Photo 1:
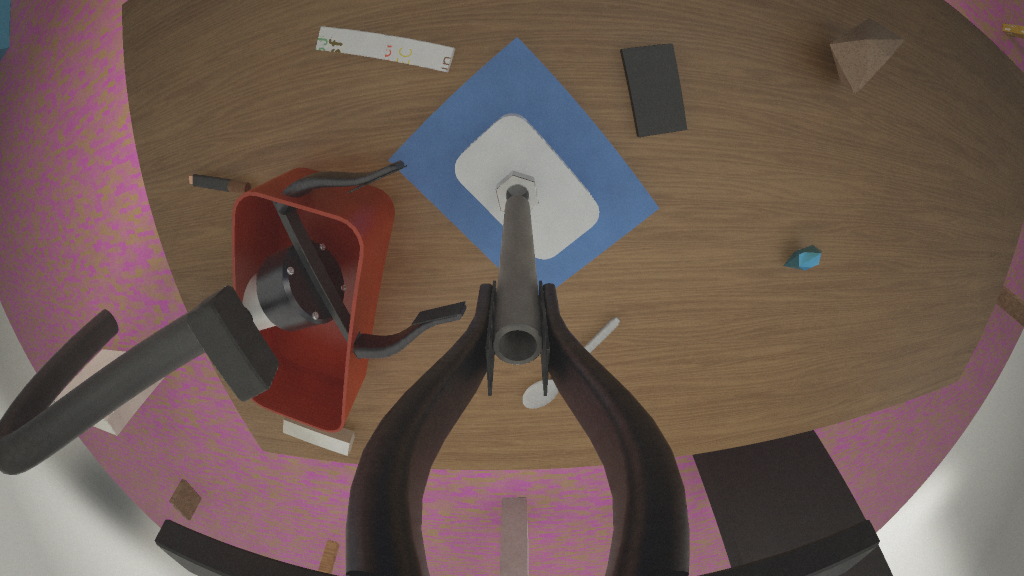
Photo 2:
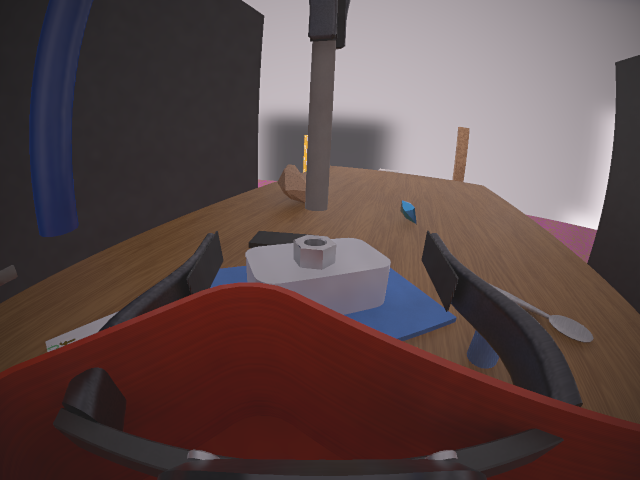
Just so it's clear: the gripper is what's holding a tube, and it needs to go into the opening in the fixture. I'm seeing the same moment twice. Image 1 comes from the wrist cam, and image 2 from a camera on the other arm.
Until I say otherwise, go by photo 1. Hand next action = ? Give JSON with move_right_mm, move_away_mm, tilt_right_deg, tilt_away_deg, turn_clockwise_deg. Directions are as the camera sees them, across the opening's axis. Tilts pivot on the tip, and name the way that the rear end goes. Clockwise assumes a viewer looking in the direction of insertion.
{"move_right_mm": 0.0, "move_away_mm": 0.0, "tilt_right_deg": 0, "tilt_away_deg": 0, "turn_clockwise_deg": 0}
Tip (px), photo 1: (517, 206)
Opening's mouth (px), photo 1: (517, 196)
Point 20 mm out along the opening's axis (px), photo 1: (517, 206)
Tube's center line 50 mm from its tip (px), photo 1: (517, 242)
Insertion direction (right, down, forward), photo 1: [0.01, -0.49, 0.87]
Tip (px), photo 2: (316, 208)
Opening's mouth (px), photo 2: (314, 241)
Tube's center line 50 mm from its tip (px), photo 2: (320, 121)
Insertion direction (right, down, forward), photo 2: [-0.05, 0.93, 0.35]
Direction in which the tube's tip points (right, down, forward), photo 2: [-0.05, 0.93, 0.35]
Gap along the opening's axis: 21 mm
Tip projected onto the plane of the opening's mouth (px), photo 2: (314, 241)
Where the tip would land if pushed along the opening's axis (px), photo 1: (517, 196)
